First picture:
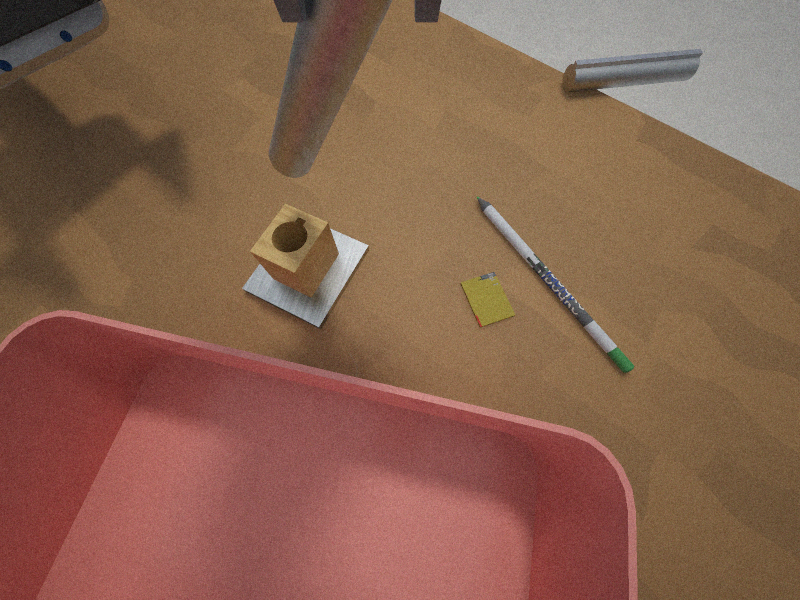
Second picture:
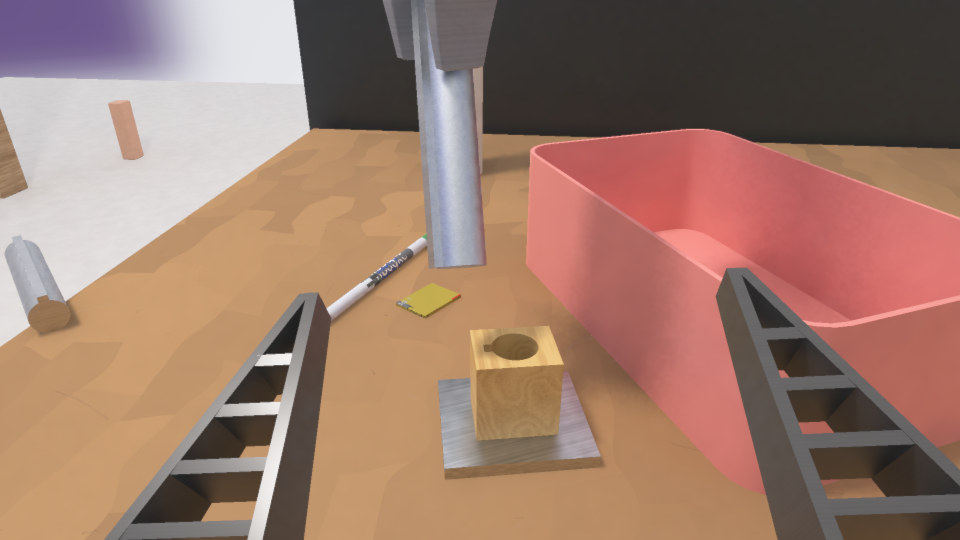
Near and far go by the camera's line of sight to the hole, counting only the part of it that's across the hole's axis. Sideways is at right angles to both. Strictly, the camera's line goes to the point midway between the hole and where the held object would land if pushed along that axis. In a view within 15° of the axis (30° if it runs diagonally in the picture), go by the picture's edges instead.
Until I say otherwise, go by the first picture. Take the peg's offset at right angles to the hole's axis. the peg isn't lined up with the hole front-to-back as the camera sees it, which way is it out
back, away from the camera
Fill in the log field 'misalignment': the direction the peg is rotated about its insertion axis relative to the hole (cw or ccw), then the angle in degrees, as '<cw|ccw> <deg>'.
ccw 27
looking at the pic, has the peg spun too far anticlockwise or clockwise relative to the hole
anticlockwise
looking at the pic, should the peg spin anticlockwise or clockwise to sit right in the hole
clockwise
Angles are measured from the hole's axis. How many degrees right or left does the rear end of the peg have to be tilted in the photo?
18° left.
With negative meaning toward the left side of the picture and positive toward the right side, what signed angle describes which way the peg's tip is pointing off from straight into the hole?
-18°
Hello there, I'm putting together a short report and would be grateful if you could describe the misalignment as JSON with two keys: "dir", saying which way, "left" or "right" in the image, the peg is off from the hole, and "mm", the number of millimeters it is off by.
{"dir": "right", "mm": 17.7}
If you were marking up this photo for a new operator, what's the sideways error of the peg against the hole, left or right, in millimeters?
Right, 17.7 mm
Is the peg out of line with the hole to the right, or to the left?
right
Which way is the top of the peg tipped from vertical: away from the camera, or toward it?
toward
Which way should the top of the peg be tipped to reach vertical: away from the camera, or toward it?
away
